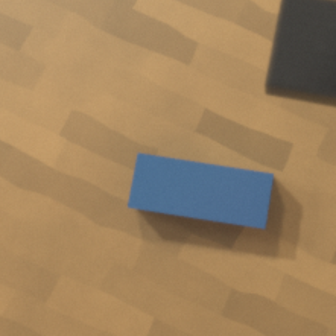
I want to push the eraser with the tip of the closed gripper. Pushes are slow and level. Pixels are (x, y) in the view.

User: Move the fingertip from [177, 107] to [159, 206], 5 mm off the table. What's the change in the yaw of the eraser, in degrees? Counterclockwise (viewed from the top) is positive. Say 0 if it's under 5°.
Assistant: 46
